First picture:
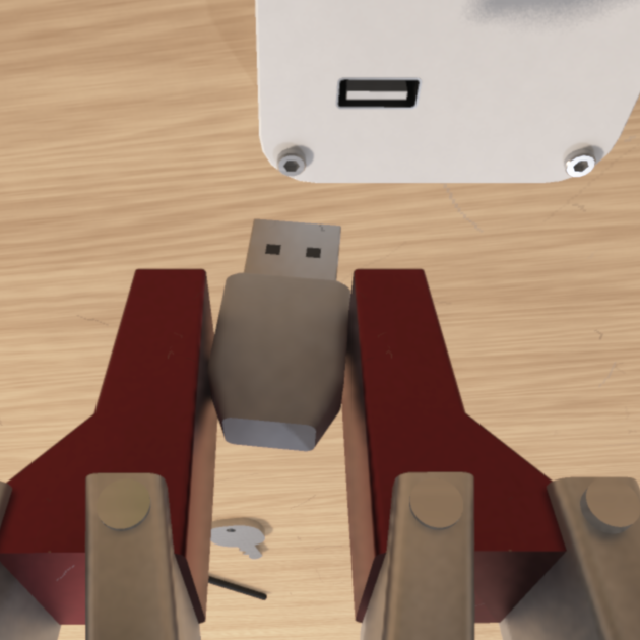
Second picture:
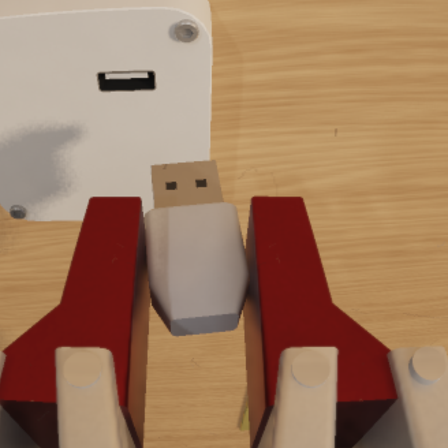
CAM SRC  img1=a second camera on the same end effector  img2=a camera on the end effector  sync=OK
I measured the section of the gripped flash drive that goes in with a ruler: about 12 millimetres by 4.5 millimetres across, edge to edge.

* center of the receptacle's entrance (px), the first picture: (378, 93)
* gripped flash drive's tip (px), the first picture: (297, 232)
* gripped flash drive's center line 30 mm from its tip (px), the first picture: (271, 418)
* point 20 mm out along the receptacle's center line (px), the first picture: (388, 178)
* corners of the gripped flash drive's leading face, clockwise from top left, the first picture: (253, 217), (341, 224), (339, 248), (254, 241)
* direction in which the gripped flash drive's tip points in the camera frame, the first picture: [0.11, -0.80, 0.58]
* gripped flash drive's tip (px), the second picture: (183, 169)
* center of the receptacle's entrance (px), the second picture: (126, 81)
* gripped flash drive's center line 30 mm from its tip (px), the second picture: (202, 312)
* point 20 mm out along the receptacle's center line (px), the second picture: (117, 140)
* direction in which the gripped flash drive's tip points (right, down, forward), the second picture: [-0.12, -0.83, 0.54]
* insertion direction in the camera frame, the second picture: [-0.01, -0.82, 0.57]
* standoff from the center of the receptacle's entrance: 29.7 mm
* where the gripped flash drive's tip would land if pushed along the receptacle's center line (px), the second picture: (185, 76)
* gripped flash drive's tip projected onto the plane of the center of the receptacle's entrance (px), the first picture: (294, 99)

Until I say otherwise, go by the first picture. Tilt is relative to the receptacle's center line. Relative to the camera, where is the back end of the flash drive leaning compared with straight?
Toward the camera

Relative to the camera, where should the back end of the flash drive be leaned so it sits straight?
Away from the camera

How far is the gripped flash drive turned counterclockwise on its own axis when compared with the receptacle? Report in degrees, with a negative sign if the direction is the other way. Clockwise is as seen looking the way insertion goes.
0

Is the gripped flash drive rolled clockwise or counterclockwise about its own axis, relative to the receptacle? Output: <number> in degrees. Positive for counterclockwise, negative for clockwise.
0

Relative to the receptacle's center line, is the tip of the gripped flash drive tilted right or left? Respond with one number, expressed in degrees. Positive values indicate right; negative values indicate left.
6

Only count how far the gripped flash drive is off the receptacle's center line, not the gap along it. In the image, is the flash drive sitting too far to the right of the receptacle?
No

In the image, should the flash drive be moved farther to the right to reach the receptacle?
Yes

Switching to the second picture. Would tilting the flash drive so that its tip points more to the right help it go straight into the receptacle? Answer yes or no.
yes
